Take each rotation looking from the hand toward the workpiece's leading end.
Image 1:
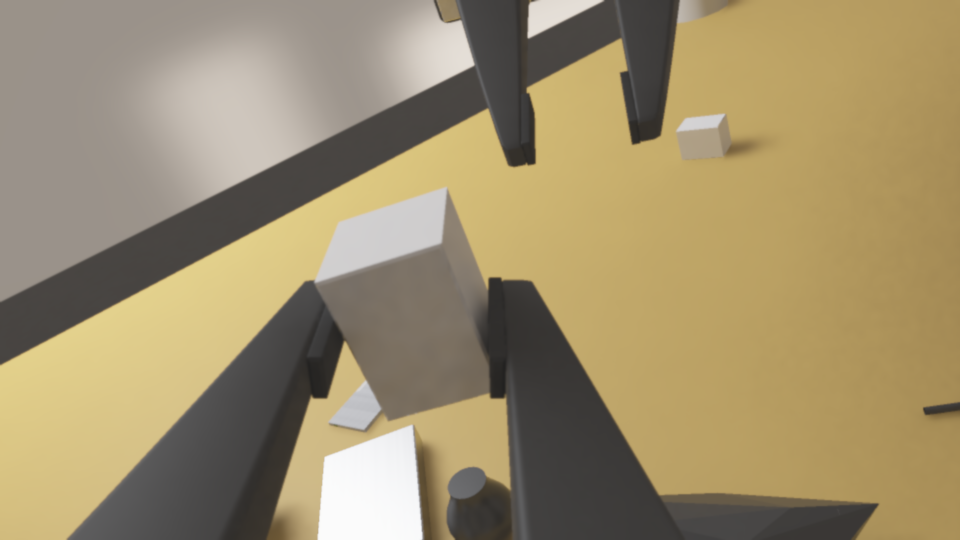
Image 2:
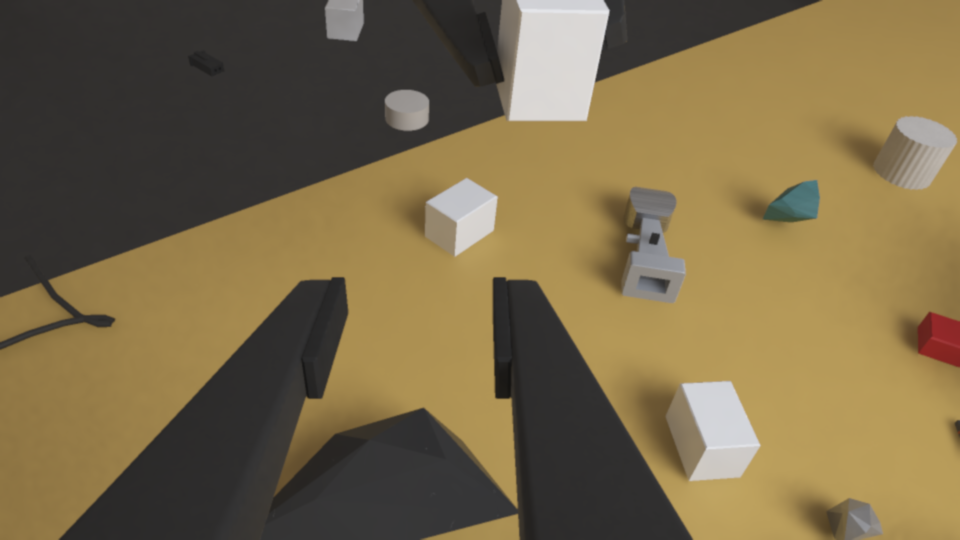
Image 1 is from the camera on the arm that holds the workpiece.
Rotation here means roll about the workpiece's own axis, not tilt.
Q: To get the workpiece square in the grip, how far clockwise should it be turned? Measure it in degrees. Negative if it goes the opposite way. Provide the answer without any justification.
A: 19
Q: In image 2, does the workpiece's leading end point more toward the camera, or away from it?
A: toward
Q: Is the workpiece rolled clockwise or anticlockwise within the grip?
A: anticlockwise
